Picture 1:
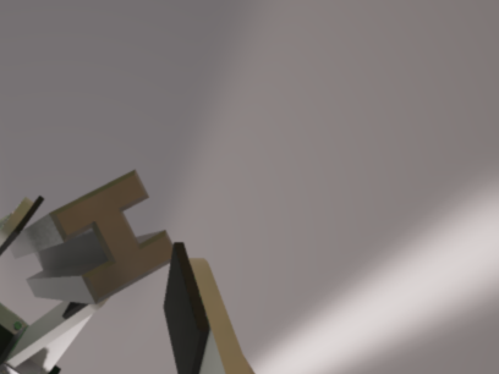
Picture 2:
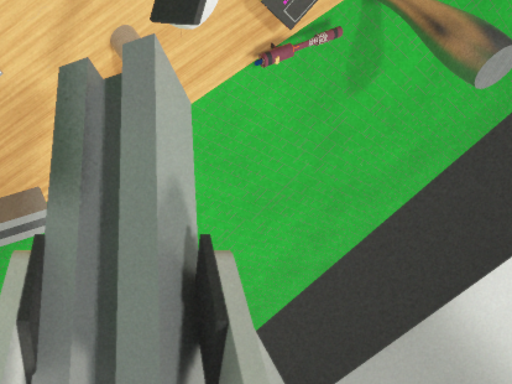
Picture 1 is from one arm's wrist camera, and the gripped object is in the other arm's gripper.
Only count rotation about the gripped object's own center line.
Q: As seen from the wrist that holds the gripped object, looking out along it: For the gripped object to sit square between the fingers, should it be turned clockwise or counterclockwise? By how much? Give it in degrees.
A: 25° clockwise
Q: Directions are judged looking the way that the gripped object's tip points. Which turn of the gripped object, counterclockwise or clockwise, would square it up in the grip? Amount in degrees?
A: 25° clockwise
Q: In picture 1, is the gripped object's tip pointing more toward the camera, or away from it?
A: Toward
